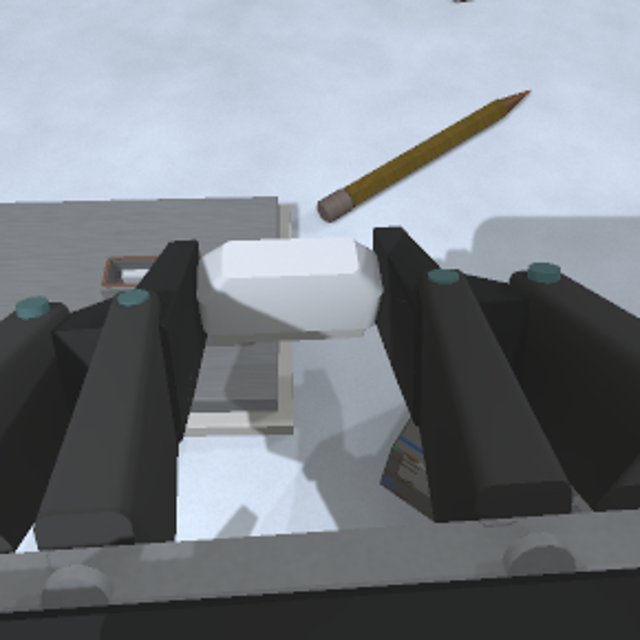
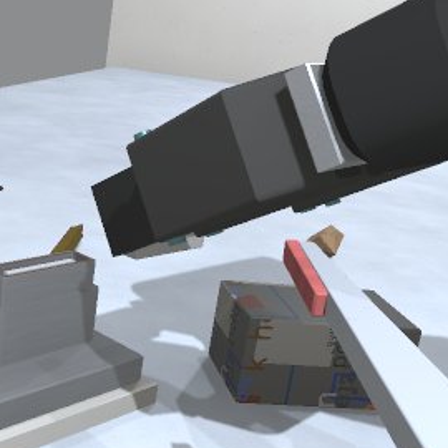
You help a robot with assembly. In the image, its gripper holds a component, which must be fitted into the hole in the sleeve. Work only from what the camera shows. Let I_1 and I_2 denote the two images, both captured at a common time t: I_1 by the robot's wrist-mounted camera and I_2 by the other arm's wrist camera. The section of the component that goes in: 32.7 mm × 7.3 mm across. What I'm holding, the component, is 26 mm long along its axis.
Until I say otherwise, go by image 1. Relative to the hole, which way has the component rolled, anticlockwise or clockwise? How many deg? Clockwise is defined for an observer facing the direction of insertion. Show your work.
Across its leading end, its midline runs from (214,330) to (361,323)
Matched to the hole, that would run from (214,327) to (361,326)
So it's rolled about 3° anticlockwise
=> 3° anticlockwise
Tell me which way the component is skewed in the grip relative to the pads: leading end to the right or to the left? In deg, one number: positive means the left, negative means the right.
3
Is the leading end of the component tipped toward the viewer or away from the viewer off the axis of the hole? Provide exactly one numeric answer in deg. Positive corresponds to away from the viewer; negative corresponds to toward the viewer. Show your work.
If it were straight, the component would be seen about 30° from end-on
It's seen about 30° from end-on
Its top leans 30 - 30 = 0°
=> 0
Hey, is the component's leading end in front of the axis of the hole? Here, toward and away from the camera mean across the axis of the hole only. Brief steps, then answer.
Image 1: leading end at (288,327), hole at (173,270)
Image 2: leading end at (161,250), hole at (40,263)
Let g be the gap along the axis, d the offset away from image 1's camera, and s the offset to the right in image 1
s ≈ 24.0 mm
In image 1 it looks -19.5 mm out along the axis: 0.61 g + 0.78 d - 0.1 s = -19.5
In image 2 it looks 7.6 mm out along the axis: 0.94 g + 0.19 d + 0.27 s = 7.6
Solving: g = 6.7 mm, d = -27.1 mm
=> Yes
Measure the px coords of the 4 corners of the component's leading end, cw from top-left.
(214,316), (359,310), (363,338), (214,344)
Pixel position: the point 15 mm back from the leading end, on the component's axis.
(289,289)
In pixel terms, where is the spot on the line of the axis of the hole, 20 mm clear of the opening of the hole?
(156,218)
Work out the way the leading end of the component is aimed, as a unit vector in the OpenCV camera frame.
[-0.01, 0.60, 0.80]
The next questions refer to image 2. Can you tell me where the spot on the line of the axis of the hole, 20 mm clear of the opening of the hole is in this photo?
(47,199)
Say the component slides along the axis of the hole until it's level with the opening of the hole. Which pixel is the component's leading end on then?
(158,270)
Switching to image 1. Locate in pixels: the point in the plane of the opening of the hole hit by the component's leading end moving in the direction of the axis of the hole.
(289,341)
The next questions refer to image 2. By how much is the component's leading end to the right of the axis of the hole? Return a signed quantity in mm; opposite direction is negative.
35.6
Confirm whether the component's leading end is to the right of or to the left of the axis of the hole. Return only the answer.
Right
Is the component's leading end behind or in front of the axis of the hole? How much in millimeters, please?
6.5 mm behind
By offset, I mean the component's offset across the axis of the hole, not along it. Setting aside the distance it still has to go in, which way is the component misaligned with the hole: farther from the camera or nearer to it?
Farther
